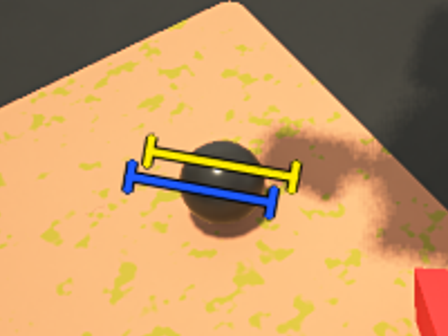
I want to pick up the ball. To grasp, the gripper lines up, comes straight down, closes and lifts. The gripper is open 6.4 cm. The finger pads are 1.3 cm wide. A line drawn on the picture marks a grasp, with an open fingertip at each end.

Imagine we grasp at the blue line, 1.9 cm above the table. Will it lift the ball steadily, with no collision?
Yes
